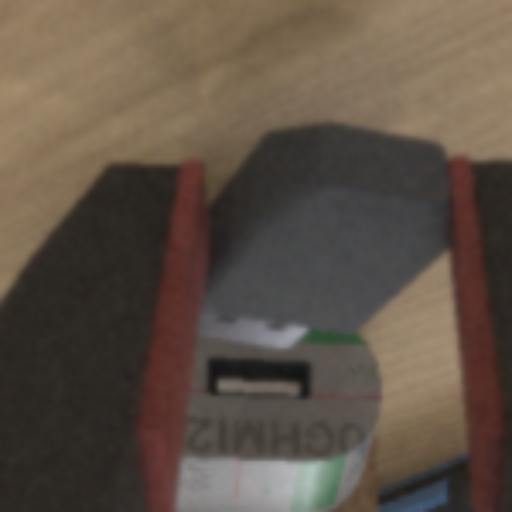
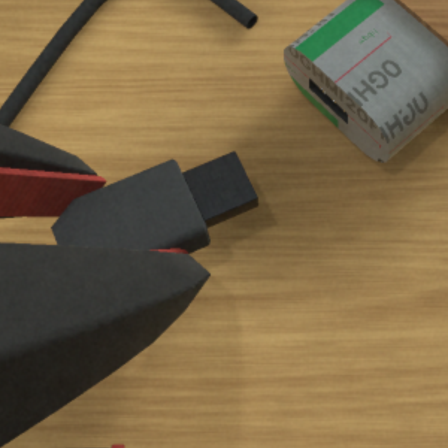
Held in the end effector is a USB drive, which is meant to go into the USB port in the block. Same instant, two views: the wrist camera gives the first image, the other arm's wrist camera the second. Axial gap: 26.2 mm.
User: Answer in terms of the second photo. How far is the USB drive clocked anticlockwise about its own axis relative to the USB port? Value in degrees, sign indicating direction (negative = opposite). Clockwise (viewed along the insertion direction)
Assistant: 0
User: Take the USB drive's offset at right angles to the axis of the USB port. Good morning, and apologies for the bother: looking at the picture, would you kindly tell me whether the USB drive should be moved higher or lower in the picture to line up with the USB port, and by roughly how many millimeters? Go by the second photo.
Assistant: Higher, by 2 mm
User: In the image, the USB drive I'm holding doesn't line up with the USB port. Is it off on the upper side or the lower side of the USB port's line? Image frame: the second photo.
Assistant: lower
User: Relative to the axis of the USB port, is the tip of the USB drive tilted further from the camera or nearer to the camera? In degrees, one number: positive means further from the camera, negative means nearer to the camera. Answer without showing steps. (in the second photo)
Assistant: -4
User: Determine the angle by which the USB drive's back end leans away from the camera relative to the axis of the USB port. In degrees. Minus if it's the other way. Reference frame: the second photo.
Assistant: 4
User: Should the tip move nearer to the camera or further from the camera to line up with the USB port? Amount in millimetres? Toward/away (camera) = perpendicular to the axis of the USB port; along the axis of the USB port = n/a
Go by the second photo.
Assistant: Further, 5 mm
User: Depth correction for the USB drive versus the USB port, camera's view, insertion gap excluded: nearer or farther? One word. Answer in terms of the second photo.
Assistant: farther
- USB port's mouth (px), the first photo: (259, 378)
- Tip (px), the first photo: (234, 322)
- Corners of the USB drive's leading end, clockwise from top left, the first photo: (180, 293), (289, 311), (288, 350), (178, 332)
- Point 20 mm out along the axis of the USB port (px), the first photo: (266, 312)
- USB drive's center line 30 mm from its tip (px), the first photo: (341, 209)
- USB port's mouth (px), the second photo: (328, 101)
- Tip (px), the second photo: (247, 178)
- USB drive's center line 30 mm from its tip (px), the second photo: (109, 236)
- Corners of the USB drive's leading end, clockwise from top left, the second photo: (234, 149), (258, 197), (259, 206), (236, 159)
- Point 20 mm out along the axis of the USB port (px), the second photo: (260, 157)
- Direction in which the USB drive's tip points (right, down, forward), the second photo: [0.90, -0.38, 0.21]
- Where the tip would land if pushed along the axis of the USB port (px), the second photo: (339, 102)
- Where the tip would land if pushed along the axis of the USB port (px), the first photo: (229, 407)
